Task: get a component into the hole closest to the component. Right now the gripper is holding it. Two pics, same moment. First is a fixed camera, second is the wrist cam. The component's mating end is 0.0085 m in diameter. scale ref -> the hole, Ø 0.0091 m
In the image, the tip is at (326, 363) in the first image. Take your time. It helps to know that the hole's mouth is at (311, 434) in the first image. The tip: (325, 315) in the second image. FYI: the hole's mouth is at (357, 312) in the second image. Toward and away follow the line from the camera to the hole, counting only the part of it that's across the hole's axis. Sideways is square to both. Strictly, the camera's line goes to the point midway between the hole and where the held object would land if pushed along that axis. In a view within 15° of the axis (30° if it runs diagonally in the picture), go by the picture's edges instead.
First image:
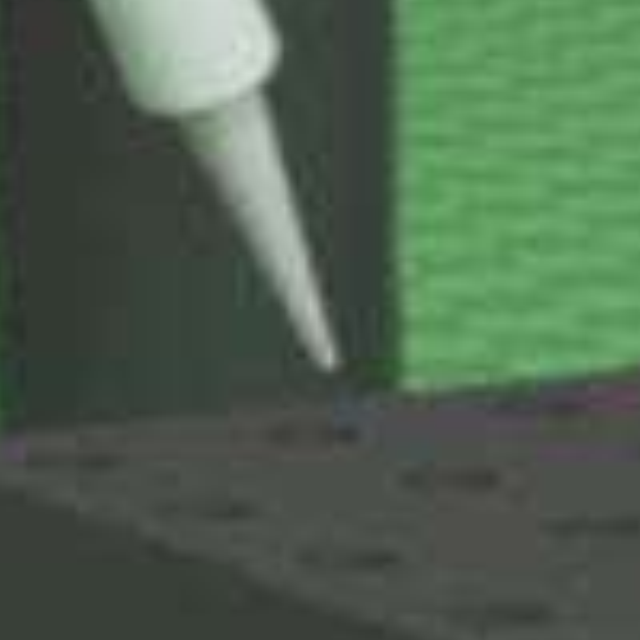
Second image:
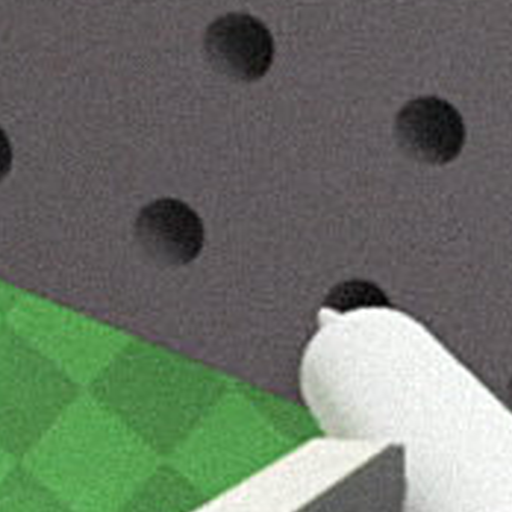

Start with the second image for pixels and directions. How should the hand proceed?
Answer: Tilt the component's tail end 13 degrees up in the image and 25 degrees away from the camera, pivoting on its tip. Move the component 1.2 mm down in the image and 1.1 mm towards the camera. Then push it straight in.
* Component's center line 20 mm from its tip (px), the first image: (255, 193)
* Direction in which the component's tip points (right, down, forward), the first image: [0.22, 0.78, 0.59]
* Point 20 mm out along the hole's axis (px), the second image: (295, 340)
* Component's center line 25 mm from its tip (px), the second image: (357, 356)
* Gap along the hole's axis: 6.7 mm
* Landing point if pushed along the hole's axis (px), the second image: (345, 307)
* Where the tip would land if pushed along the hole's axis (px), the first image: (327, 432)
